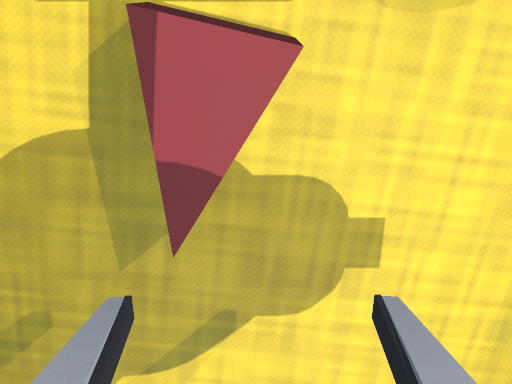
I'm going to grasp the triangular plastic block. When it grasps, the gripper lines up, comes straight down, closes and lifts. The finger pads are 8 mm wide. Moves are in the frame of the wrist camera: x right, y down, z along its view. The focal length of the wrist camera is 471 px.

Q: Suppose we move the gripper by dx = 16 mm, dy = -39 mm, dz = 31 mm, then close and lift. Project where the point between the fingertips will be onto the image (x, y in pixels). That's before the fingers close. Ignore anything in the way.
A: (299, 169)

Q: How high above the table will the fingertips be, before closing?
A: 5 mm

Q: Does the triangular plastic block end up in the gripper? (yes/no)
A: no

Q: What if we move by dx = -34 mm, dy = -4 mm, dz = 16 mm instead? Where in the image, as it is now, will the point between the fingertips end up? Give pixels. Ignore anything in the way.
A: (142, 280)
